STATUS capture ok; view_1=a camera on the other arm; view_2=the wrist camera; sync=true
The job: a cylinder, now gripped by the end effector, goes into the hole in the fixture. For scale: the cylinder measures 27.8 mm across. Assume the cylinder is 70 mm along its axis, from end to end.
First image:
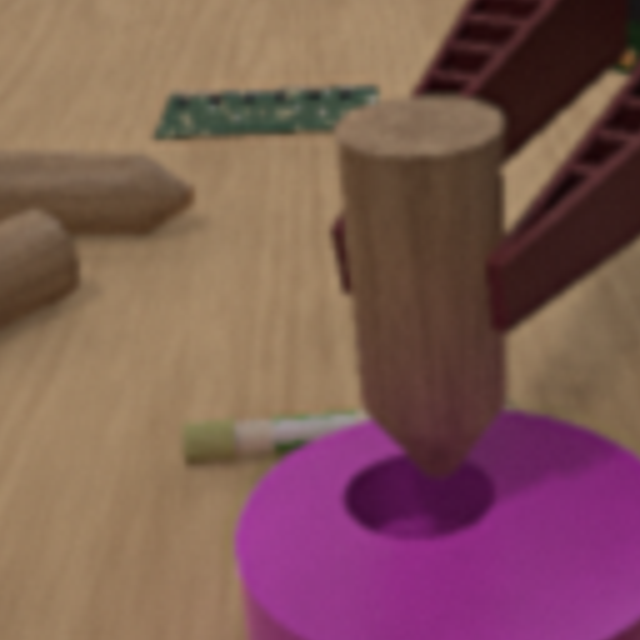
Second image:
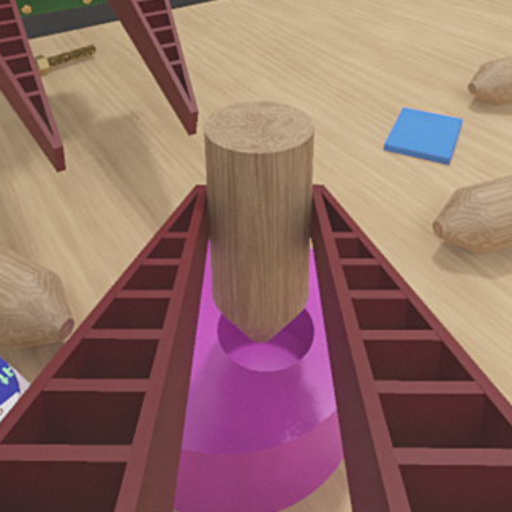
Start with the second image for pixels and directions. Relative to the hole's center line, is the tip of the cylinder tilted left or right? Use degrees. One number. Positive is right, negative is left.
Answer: 0.0
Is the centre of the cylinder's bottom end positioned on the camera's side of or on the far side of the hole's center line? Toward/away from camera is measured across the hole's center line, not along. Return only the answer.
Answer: Camera's side
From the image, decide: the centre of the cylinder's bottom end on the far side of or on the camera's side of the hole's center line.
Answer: Camera's side
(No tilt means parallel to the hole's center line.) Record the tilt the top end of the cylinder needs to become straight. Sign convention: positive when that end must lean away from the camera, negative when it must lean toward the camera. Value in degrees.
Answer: -2.3°
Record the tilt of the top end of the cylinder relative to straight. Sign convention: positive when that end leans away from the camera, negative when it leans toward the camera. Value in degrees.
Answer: 2.3°
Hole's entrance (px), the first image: (419, 494)
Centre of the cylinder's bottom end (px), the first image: (439, 467)
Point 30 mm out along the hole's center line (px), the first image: (413, 358)
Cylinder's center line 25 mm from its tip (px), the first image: (432, 357)
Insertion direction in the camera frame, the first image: [0.02, 0.85, 0.53]
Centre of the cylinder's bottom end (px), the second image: (260, 333)
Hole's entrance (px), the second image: (265, 328)
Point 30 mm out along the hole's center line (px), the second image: (265, 252)
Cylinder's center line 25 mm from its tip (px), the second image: (260, 266)
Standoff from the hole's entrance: 3.8 mm
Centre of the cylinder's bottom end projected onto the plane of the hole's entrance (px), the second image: (260, 342)
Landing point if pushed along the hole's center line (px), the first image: (439, 483)
